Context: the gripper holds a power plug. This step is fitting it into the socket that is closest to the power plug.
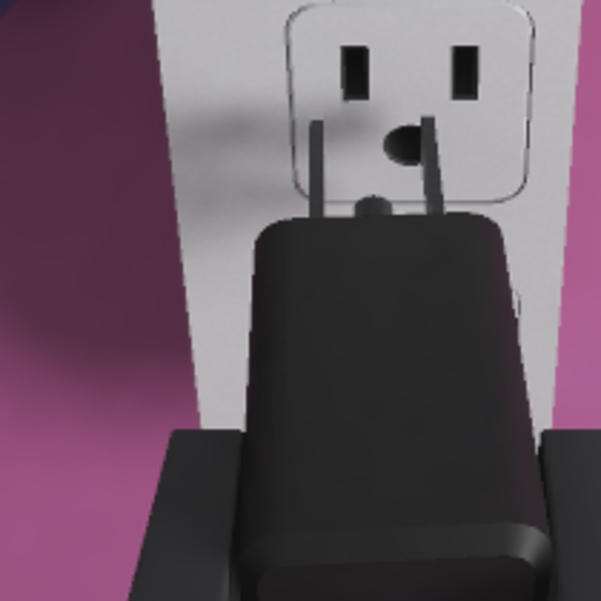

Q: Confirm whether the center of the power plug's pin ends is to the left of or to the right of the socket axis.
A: Left
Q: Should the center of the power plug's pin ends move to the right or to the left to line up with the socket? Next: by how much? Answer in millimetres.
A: 4.4 mm right
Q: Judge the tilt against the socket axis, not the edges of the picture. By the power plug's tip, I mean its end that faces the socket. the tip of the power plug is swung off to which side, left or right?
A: left
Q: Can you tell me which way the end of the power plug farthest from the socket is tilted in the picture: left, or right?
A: Right
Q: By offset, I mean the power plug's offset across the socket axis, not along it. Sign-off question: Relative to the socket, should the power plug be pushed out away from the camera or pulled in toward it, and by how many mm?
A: In toward the camera, 6.2 mm
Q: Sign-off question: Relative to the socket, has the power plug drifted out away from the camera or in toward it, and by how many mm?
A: Out away from the camera, 6.2 mm
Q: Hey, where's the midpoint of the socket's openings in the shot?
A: (409, 107)
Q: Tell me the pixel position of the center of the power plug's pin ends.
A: (372, 170)
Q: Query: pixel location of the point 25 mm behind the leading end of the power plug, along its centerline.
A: (381, 345)
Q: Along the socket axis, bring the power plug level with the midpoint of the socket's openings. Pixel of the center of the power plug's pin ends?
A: (372, 147)
